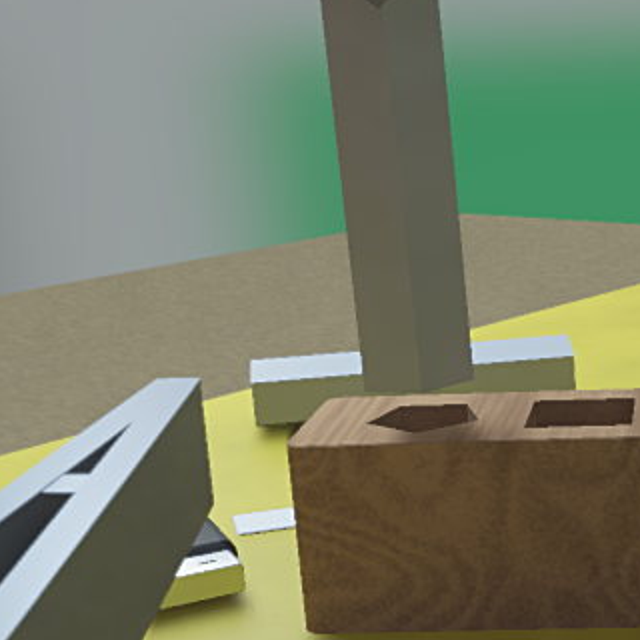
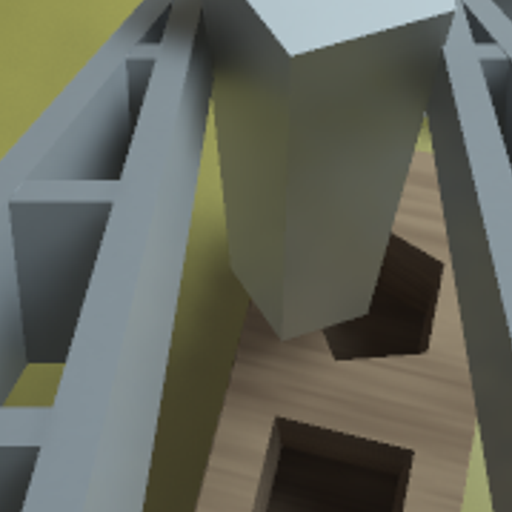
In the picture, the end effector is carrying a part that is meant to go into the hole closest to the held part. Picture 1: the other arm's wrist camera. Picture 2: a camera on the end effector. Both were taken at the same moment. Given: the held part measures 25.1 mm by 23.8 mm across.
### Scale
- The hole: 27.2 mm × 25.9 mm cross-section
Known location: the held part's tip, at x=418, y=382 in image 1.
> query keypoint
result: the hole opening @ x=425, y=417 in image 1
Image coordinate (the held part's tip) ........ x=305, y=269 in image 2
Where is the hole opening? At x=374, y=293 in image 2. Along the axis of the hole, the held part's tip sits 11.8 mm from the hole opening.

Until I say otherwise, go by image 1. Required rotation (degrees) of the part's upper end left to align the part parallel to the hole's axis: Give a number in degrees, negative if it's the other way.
-1
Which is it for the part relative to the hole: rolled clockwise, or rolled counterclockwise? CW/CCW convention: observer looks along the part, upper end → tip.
counterclockwise
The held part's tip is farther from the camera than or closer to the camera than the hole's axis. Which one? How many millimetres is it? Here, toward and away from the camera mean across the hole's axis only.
13 mm closer
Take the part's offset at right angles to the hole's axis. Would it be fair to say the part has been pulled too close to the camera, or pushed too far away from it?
pulled
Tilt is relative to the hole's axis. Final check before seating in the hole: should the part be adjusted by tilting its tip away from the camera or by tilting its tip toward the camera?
It should be adjusted by tilting its tip 2° away from the camera.
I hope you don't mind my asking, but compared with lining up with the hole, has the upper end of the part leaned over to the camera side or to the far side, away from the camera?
Far side
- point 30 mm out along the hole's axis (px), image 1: x=415, y=294
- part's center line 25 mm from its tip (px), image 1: x=407, y=274
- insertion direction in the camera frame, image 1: [0.05, 0.96, 0.27]
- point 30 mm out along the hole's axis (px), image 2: x=382, y=250
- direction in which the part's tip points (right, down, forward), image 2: [-0.03, 0.47, 0.88]
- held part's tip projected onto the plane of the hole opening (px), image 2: x=306, y=285
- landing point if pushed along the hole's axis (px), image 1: x=422, y=431
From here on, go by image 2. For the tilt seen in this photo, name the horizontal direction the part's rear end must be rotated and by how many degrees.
Left, 2°
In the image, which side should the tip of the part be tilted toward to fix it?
Right
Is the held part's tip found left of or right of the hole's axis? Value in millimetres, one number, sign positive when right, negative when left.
-13
